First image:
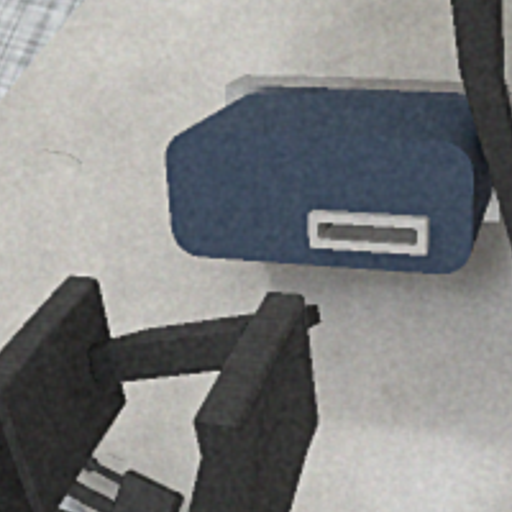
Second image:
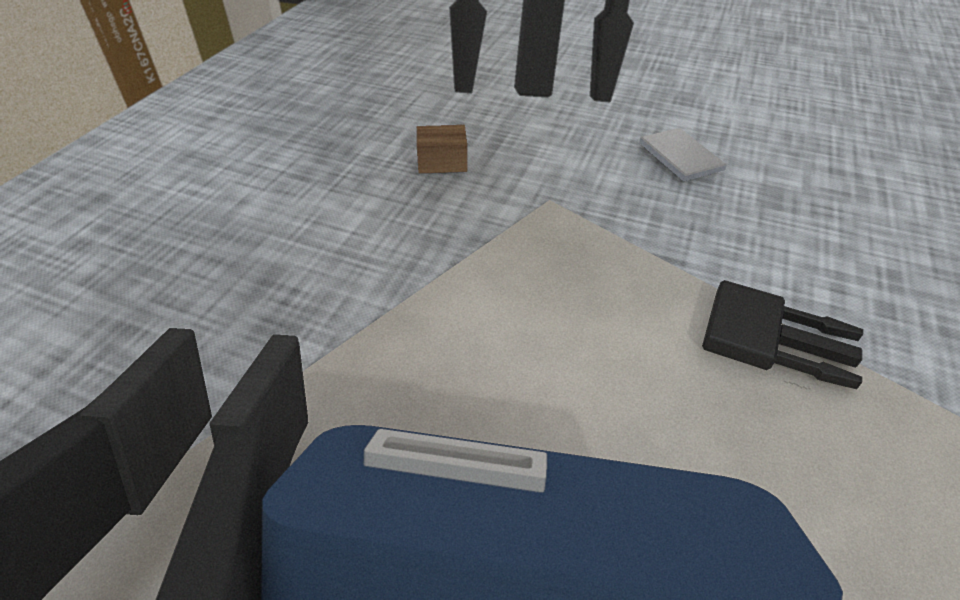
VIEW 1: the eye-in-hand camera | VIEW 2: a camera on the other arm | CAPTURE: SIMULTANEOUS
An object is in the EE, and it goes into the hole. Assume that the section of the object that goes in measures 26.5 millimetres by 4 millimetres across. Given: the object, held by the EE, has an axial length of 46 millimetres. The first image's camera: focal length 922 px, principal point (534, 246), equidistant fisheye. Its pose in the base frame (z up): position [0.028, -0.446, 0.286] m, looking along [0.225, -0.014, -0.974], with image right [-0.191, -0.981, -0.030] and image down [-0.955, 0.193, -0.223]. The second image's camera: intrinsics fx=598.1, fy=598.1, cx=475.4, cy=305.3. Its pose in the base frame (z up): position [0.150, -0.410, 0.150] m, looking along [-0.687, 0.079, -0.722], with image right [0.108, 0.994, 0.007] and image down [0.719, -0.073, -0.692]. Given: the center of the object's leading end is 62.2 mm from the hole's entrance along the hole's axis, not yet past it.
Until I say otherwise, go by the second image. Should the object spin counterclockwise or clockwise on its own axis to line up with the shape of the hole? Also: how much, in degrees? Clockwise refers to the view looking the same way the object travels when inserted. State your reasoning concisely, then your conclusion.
Across its leading end, its midline runs from (454, 89) to (608, 99)
Matched to the hole, that would run from (455, 86) to (610, 103)
So it's rolled about 13° counterclockwise
Answer: Clockwise, 13 degrees
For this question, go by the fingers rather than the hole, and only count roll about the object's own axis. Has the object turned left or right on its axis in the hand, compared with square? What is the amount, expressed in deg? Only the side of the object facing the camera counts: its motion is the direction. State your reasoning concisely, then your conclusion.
Across its leading end, its midline runs from (454, 89) to (608, 99)
Square in the fingers, that would run from (455, 86) to (610, 103)
So it's rolled about 12° right
Answer: Right, 12 degrees
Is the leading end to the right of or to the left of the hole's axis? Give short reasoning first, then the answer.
Leading end at (532, 94), hole at (457, 452)
Gap along the axis ≈ 62.2 mm
Pushed straight in, it lands at (492, 465)
Its miss has a component of 35.8 px right
Scale that way ≈ 5.59 px/mm
Offset = 35.8 / 5.59 = 6.4 mm
Answer: Right
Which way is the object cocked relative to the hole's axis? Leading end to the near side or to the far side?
Far side
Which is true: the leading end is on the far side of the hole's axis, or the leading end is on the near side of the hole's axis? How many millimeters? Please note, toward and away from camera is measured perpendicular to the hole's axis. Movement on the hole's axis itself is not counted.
Near side, 3.6 mm
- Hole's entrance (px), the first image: (366, 234)
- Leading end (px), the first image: (265, 321)
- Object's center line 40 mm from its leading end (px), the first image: (180, 350)
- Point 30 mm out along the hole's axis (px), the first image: (337, 277)
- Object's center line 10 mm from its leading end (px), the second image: (540, 22)
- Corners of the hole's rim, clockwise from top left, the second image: (388, 436), (532, 456), (531, 469), (381, 447)
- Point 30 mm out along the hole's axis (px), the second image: (472, 291)
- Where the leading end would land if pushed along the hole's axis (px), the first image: (342, 221)
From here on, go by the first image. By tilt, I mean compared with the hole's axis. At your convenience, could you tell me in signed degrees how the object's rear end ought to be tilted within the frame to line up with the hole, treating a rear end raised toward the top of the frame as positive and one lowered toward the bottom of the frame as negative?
-18°
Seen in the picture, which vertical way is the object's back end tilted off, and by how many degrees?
Up, 18°
